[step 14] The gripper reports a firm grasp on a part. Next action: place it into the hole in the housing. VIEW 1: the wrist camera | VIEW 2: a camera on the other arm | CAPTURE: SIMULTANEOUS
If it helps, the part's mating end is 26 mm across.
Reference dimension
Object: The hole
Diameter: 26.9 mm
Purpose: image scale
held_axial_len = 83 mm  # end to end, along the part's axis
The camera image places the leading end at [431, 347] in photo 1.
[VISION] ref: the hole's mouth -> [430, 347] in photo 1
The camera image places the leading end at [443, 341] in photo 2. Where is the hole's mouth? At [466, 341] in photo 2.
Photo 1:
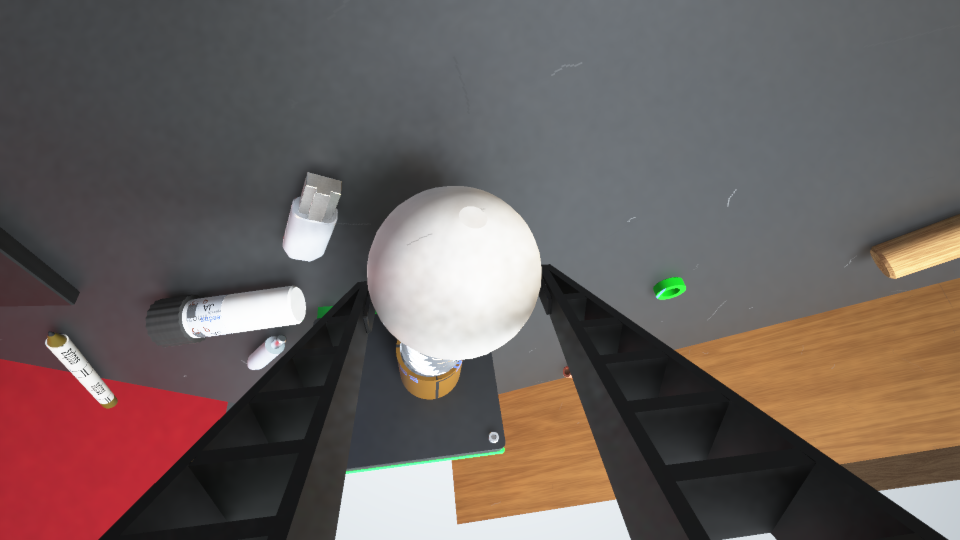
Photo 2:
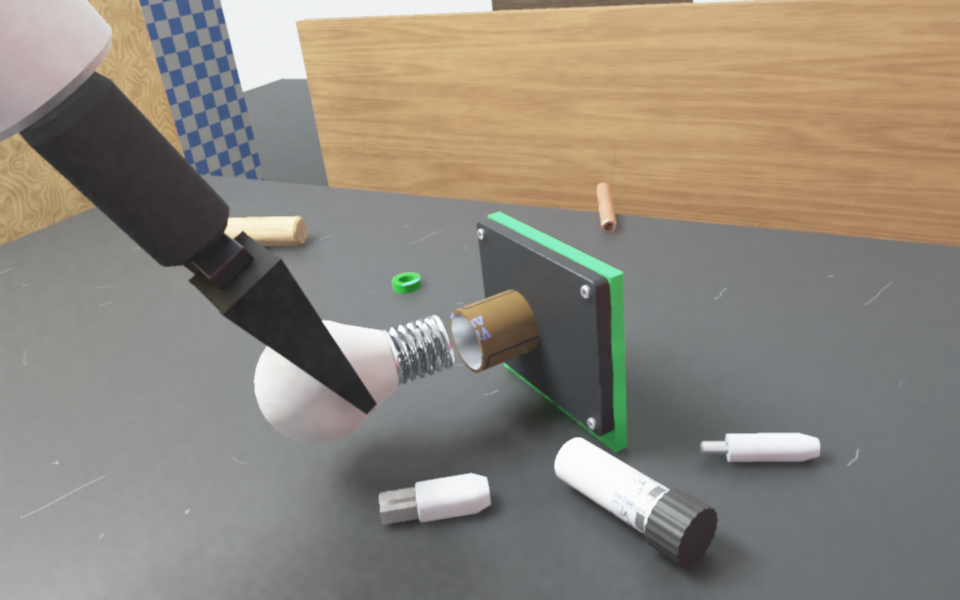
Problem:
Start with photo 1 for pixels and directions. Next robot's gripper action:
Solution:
Tilt the part's back end 7 degrees to the left, pivoting on its leading end. Shift the part 4.4 mm further from the camera. Then push it straight in.
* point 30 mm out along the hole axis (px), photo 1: [430, 318]
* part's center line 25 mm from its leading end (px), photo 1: [440, 320]
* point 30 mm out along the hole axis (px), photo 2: [407, 364]
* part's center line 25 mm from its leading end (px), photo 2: [390, 358]
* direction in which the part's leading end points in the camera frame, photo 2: [0.91, -0.28, 0.31]
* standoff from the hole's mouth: 11.1 mm
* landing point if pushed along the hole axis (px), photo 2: [465, 333]
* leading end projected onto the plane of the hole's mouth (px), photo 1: [431, 356]
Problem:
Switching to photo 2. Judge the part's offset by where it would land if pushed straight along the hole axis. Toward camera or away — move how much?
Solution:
2.3 mm away from the camera.
